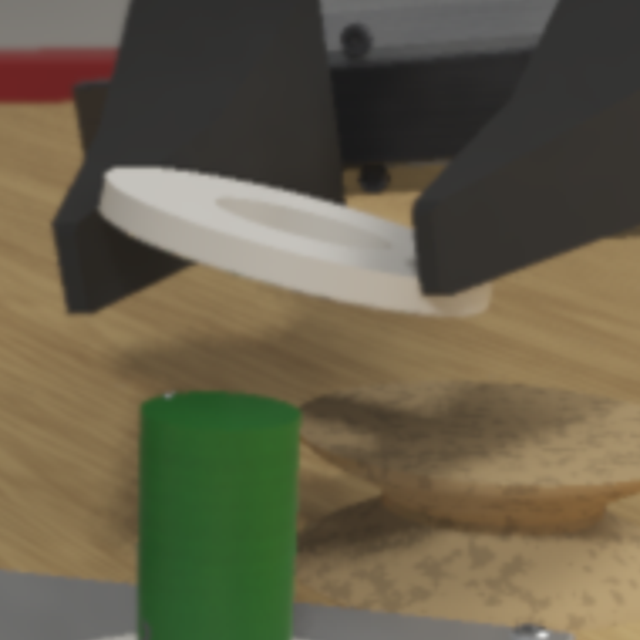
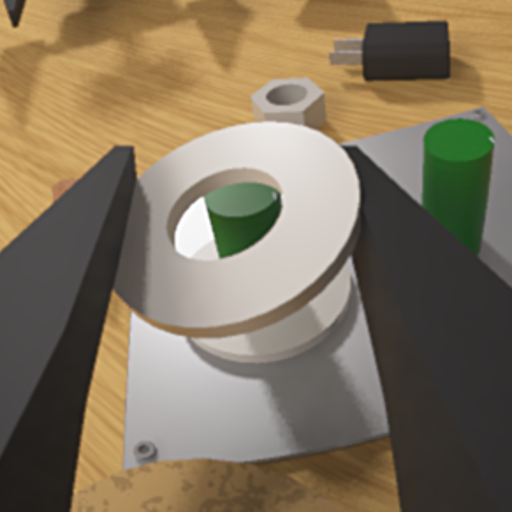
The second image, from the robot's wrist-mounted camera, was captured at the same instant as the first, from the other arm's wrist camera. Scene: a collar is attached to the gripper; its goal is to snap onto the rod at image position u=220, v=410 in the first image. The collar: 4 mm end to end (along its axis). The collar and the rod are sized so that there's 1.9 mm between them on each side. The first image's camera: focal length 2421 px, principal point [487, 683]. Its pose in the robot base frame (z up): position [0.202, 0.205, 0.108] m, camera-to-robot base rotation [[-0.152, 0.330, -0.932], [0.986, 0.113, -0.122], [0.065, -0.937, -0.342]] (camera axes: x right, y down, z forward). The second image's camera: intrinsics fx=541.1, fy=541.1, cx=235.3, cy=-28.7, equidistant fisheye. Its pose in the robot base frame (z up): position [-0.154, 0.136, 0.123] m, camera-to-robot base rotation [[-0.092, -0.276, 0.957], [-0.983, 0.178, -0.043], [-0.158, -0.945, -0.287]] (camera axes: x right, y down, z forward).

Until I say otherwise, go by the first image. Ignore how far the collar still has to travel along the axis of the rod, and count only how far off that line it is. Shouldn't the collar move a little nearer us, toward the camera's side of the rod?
Yes

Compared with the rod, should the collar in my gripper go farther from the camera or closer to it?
It should go closer to the camera.

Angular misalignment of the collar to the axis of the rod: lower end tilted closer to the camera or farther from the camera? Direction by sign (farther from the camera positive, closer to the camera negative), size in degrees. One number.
-1

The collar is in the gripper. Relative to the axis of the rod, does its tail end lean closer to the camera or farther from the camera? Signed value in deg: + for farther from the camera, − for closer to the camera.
1

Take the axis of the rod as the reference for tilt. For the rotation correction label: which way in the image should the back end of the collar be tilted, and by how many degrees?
Left, 11°

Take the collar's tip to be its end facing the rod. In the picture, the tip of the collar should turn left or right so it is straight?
right
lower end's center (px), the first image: [295, 257]
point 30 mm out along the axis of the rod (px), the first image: [228, 138]
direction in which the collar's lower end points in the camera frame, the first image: [-0.26, 0.92, 0.30]
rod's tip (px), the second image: [240, 190]
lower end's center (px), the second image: [231, 225]
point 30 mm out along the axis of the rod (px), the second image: [218, 79]
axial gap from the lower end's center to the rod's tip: 13.2 mm
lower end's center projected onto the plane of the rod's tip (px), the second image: [242, 271]
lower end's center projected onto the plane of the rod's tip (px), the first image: [291, 365]

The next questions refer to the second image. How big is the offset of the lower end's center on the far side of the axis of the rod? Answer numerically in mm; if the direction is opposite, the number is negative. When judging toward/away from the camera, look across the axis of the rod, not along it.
-25.3

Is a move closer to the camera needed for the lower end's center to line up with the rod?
no
